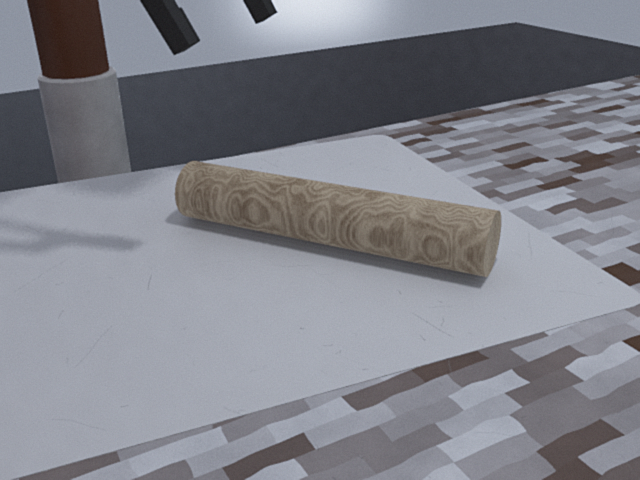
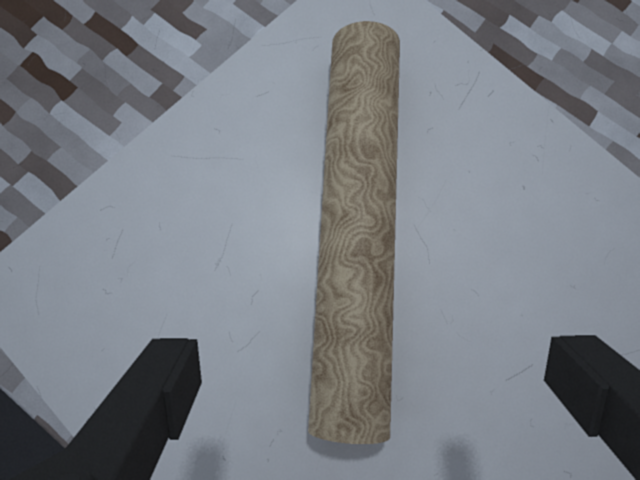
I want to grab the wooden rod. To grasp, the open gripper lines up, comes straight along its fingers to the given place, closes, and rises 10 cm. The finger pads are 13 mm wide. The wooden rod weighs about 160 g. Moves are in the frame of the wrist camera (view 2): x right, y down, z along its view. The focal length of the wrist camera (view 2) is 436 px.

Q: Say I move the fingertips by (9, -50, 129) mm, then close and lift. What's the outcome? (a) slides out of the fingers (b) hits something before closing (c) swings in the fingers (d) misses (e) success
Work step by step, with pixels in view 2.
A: Open fingertips: (280, 206) and (442, 205)
Their height above the table: 16 mm
Way in: clear.
The fingers overlap it by 32 mm from their tips.
Width at the pads: 40 mm
Once gripped, the pads press on it about 5° from head-on.
Weight: about 160 g
Center of mass: (358, 220)
The pads can hold that.
Answer: e
